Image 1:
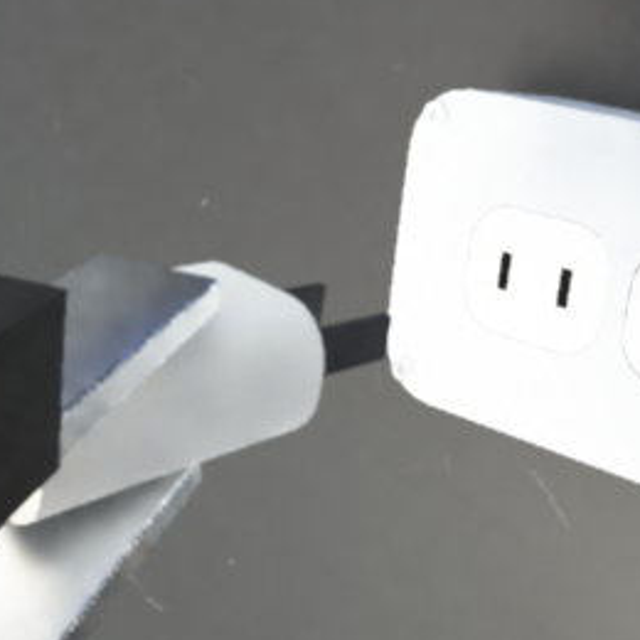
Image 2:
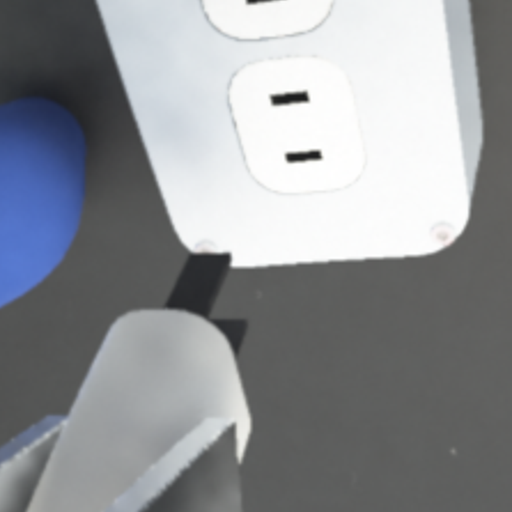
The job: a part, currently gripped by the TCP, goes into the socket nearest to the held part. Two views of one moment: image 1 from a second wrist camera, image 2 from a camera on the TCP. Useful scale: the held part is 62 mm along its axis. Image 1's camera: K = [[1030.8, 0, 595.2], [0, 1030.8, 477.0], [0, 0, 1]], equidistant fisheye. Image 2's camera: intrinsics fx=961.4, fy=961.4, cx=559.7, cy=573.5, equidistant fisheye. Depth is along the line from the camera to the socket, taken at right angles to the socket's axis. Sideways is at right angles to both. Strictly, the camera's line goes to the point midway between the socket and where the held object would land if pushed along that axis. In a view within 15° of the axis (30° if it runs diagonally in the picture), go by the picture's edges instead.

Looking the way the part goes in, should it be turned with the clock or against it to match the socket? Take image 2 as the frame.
Against it
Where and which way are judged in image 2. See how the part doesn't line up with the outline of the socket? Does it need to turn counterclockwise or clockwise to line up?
counterclockwise
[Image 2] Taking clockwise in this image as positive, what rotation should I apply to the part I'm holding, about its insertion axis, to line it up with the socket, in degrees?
-6°
